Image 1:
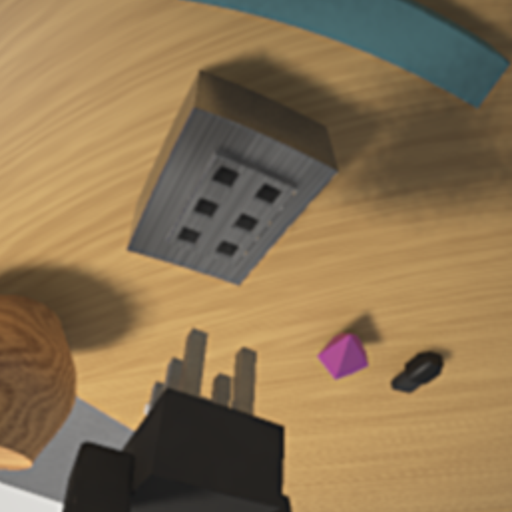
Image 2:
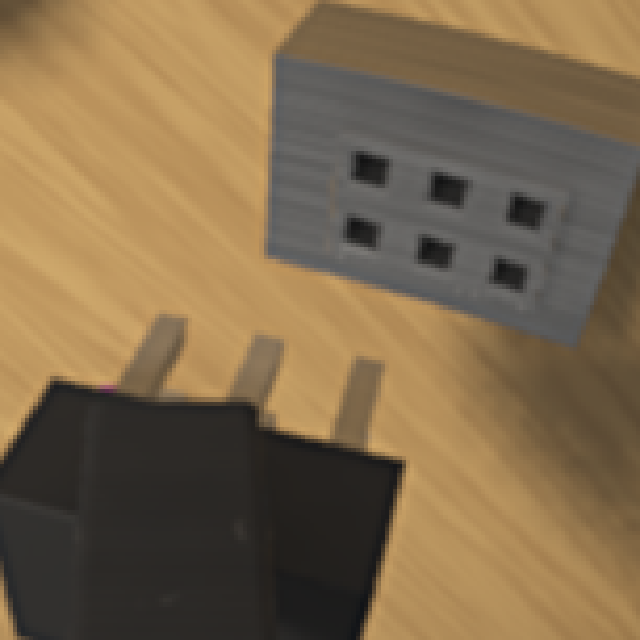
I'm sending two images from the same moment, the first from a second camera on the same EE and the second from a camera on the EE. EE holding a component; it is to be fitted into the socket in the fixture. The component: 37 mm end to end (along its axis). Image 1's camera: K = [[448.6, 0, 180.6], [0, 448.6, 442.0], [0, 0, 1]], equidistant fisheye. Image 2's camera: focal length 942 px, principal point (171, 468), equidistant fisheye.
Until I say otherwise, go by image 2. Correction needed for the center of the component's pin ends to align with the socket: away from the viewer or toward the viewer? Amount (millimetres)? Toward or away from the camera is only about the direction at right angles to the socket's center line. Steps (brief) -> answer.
Image 2: leading end at (265, 385), socket at (440, 225)
Image 1: leading end at (200, 370), socket at (227, 217)
Let g be the gap along the axis, d the offset away from image 2's camera, and s the offset to the right in image 2
s ≈ -12.7 mm
In image 2 it looks 25.8 mm out along the axis: 0.58 g + 0.81 d + 0.06 s = 25.8
In image 1 it looks -4.9 mm across the axis (right is positive): 0.81 d + 0.59 s = -4.9
Solving: g = 41.3 mm, d = 3.2 mm
Answer: toward, 3.2 mm
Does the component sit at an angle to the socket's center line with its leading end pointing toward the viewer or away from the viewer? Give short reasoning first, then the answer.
Leading end at (265, 385)
10 mm back along its center line: (243, 440)
If it were straight, that would be at (235, 443)
The difference has a component of 5.4 px toward the viewer
At about 5.28 px/mm, that's 5.4 / 5.28 = 1.0 mm
Its tail end leans asin(1.0 / 10) = 6° that way, so its leading end points away from the viewer
Answer: away
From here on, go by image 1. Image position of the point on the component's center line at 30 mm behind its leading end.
(185, 487)
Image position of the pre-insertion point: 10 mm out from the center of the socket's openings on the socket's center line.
(226, 242)
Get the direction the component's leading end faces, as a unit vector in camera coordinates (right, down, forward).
[0.13, -0.89, 0.43]
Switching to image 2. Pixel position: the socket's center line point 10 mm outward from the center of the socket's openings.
(426, 262)
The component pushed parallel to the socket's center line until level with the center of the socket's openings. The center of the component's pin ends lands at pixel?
(357, 205)
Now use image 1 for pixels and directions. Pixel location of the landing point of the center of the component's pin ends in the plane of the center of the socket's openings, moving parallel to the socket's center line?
(209, 246)
